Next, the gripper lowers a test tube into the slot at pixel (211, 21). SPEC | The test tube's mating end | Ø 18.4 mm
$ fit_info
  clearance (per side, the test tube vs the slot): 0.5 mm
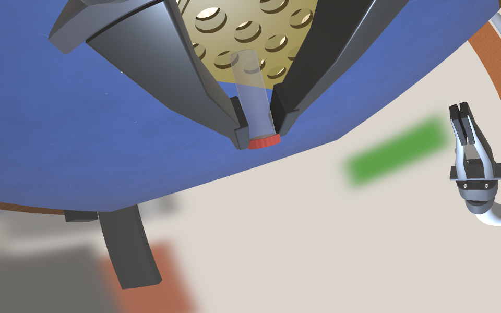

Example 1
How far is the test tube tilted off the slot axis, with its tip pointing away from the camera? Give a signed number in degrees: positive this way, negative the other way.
-22
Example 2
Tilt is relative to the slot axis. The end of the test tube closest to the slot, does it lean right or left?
It leans right.
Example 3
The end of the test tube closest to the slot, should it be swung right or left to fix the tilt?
It should be swung left.
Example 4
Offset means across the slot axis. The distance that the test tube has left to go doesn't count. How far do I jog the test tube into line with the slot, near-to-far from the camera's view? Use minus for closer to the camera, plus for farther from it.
-32.4 mm
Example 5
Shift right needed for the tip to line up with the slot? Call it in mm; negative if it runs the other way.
-8.8
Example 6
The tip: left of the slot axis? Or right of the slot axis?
right
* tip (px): (242, 54)
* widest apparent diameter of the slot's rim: 33 px
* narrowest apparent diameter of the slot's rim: 25 px
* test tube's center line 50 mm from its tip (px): (259, 123)
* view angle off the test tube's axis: 71 deg
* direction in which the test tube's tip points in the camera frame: [-0.23, -0.95, -0.19]
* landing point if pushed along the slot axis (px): (239, 47)
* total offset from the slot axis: 33.6 mm
